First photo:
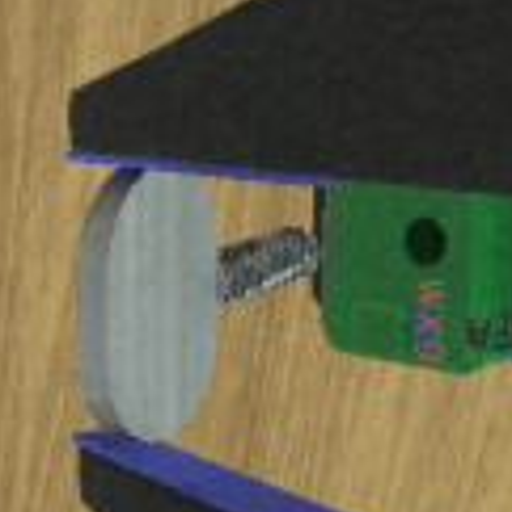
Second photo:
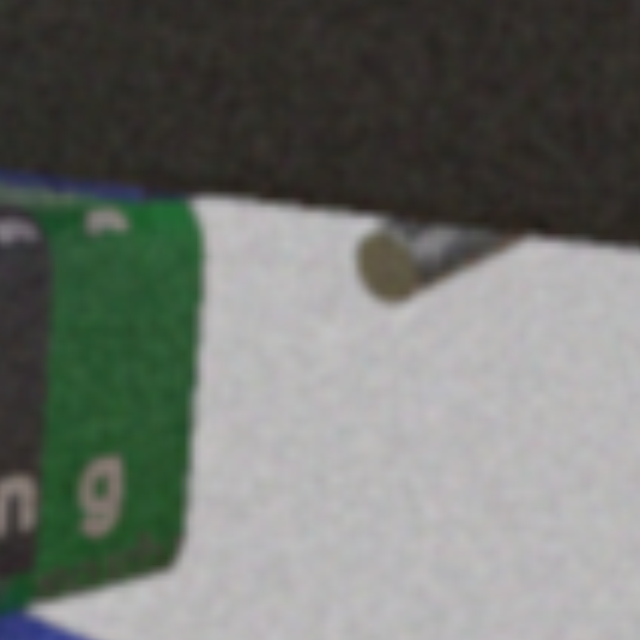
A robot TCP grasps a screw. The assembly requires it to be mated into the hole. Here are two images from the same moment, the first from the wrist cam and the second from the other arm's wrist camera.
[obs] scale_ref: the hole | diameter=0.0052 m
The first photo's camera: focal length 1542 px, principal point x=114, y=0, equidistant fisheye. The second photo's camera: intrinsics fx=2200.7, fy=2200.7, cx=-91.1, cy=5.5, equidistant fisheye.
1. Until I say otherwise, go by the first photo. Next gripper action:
Swing the screw's tail end 4° toward the top of the picture and 10° to the far side, pivoting on its leading end. Shift the screw 1.4 mm toward the bottom of the picture. Then push it straight in.
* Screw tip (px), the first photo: x=297, y=251
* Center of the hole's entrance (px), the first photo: x=425, y=241
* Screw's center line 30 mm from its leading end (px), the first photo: x=107, y=314
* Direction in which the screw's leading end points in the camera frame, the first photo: [0.57, -0.02, 0.82]
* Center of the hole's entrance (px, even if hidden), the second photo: x=121, y=301
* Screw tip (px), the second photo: x=384, y=268
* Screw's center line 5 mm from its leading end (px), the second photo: x=433, y=244
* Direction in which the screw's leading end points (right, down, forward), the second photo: [-0.76, 0.21, -0.62]
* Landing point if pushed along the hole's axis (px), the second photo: x=140, y=306
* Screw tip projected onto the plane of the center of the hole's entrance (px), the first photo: x=425, y=227
